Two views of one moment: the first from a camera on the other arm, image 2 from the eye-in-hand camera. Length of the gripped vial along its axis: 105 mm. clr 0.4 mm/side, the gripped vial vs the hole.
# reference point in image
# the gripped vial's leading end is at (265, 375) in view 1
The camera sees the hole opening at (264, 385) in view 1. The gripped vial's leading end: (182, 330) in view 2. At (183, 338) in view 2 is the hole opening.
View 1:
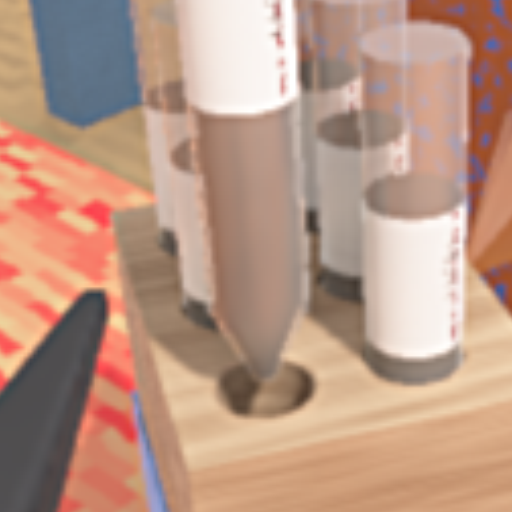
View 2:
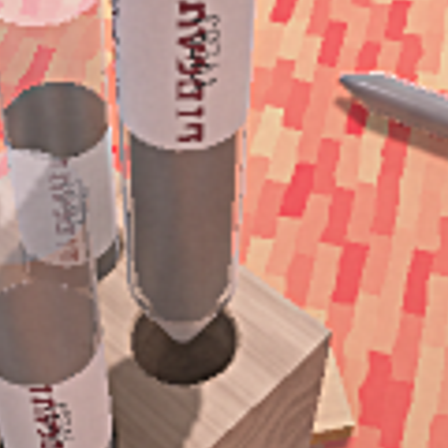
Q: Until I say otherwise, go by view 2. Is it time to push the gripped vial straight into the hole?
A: Yes. It's lined up and straight, so guide it straight in.
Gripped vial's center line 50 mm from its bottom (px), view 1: (243, 107)
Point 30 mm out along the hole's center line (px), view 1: (252, 234)
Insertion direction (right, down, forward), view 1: [0.06, 0.85, 0.52]
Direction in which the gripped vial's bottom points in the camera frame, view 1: [0.06, 0.85, 0.52]
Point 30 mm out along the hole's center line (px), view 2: (183, 224)
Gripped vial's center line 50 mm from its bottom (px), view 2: (183, 115)
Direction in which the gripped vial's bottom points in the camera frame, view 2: [0.02, 0.74, 0.67]
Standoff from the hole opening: 2.0 mm
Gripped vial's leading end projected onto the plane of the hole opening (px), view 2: (182, 337)
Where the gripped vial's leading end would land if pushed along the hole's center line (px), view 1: (266, 384)
